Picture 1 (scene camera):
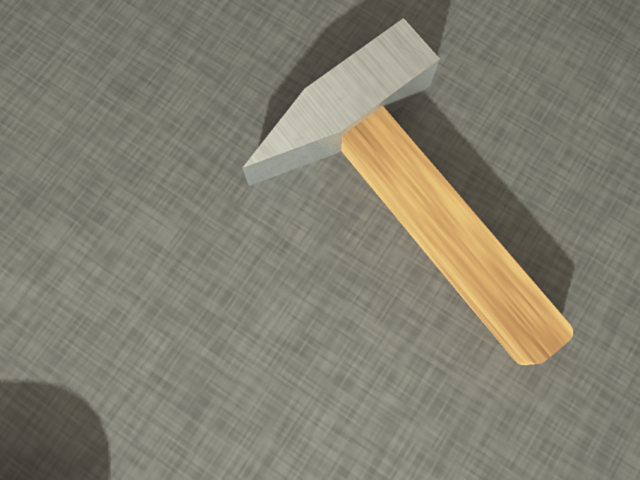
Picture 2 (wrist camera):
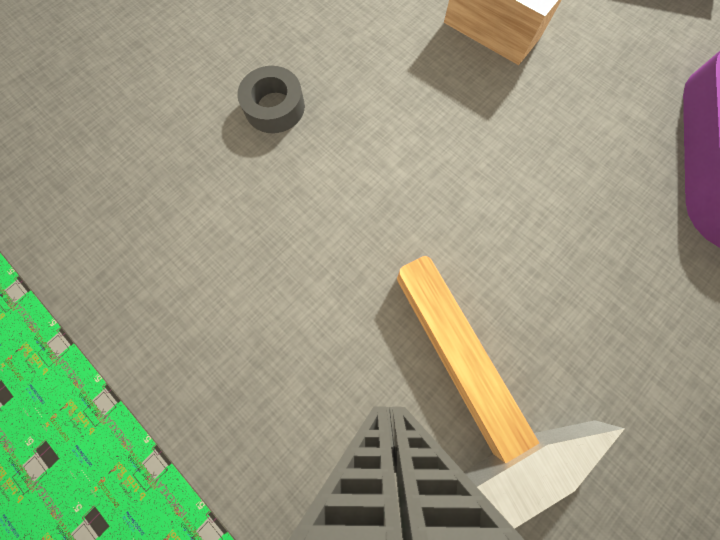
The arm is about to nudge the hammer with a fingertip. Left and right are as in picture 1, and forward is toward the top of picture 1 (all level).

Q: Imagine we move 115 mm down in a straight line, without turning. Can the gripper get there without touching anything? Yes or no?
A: Yes
